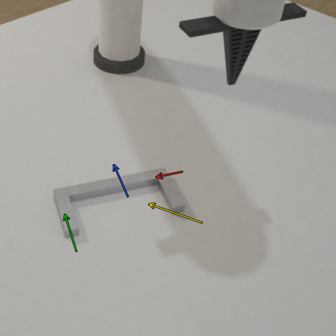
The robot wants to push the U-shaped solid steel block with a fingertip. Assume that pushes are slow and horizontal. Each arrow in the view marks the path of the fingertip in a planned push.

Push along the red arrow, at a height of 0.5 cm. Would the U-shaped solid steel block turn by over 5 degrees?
No.
